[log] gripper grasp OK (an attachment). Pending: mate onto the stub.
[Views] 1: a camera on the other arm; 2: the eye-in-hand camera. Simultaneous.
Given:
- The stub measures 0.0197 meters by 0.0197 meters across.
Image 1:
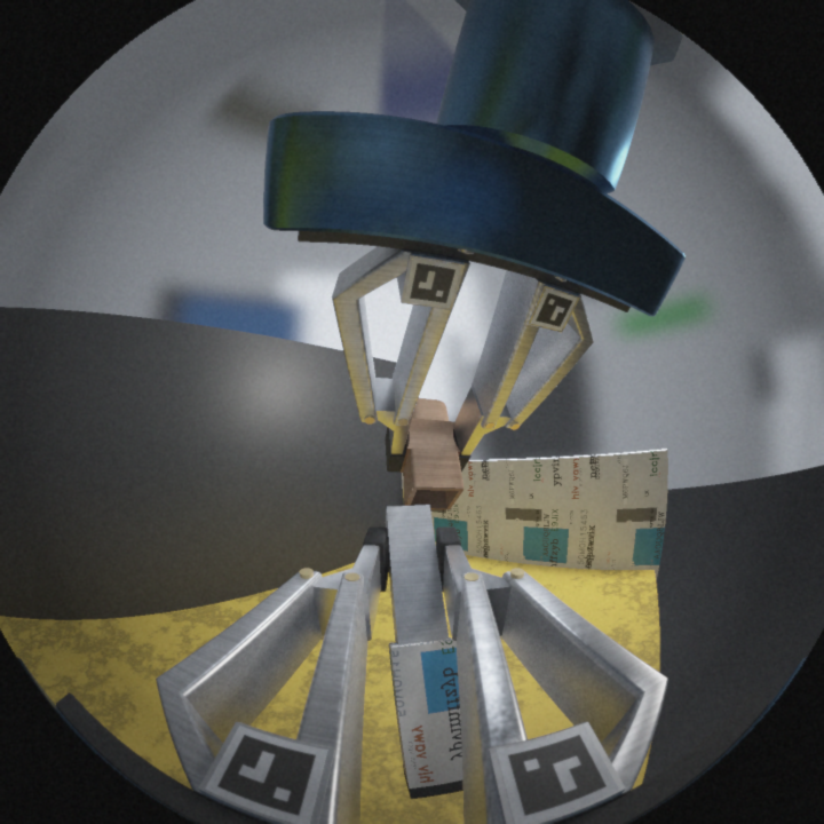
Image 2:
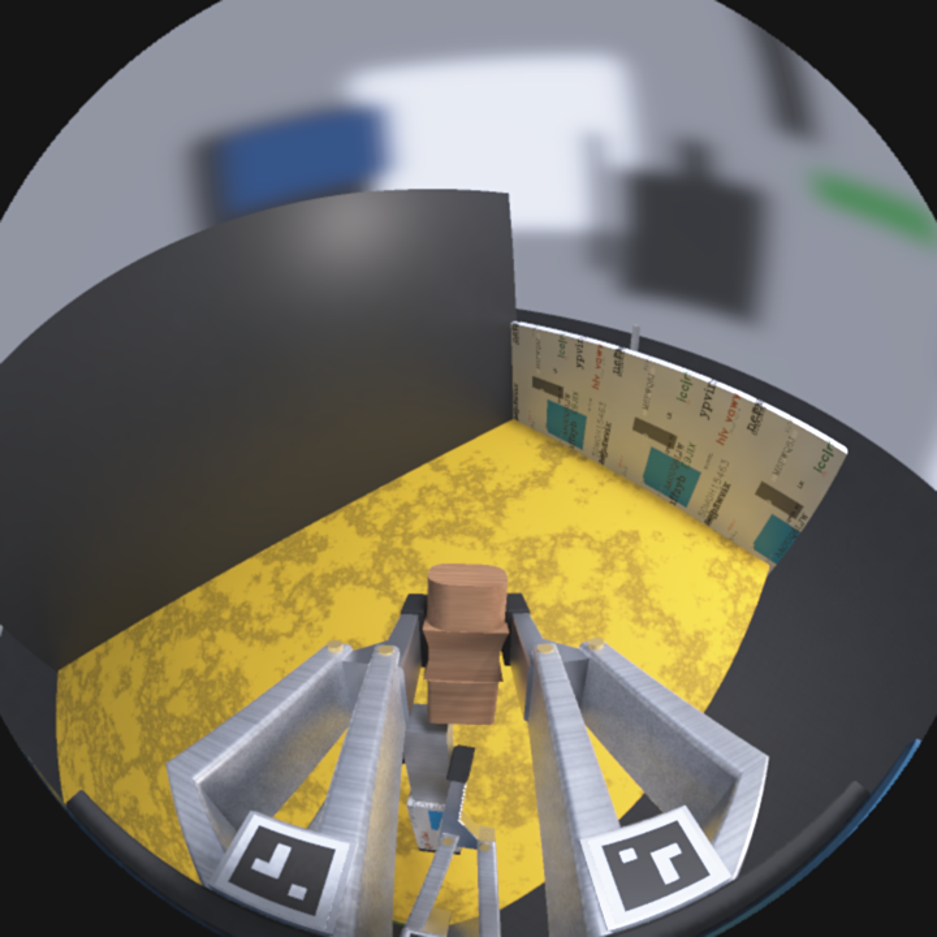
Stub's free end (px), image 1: (406, 514)
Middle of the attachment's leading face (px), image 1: (433, 499)
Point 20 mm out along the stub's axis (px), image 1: (402, 478)
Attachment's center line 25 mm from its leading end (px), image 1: (429, 459)
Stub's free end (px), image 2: (426, 718)
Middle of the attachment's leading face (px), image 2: (461, 704)
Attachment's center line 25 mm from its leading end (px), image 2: (463, 659)
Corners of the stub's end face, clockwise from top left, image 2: (409, 702), (451, 706), (446, 735), (399, 730)
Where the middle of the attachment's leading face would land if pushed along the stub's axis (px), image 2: (461, 717)
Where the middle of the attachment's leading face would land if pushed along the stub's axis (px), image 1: (435, 514)
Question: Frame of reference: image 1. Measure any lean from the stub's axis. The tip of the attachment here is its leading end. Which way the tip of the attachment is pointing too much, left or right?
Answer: It points too much to the left.
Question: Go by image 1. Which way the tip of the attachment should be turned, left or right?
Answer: It should be turned to the right.
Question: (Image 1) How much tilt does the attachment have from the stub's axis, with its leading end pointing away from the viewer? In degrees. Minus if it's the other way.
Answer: -0.9
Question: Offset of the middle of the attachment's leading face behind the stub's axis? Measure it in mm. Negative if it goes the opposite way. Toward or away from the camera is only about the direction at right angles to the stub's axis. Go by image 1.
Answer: 5.1
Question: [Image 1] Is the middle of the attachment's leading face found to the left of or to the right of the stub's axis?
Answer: Right
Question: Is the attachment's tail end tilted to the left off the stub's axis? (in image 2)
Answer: No
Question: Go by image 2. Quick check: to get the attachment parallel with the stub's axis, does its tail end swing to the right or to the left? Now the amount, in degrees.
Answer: 3.0° left
